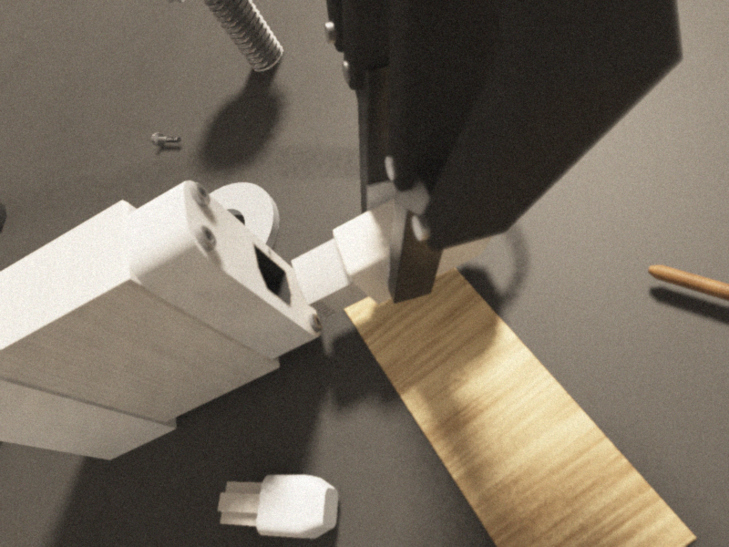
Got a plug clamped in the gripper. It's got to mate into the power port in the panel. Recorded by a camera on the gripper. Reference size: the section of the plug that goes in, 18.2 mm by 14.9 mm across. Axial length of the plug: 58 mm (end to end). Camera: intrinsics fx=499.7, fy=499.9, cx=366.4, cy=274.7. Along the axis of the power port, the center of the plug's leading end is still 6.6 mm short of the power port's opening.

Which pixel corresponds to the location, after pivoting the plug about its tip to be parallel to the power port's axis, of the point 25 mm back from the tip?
x=381, y=256
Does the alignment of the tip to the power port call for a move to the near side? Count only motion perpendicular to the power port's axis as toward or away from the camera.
yes
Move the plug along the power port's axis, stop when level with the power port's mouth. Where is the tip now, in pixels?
x=292, y=300
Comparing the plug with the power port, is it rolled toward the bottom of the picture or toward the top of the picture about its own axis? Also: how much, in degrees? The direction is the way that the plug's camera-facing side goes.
down, 4 degrees
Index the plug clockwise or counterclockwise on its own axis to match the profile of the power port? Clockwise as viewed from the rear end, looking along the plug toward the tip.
clockwise
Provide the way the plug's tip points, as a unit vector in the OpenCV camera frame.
[-0.88, 0.44, 0.18]
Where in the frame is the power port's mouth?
x=274, y=277
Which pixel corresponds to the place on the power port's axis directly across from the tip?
x=292, y=268
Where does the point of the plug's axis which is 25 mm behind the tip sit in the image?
x=381, y=256
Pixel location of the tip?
x=310, y=291
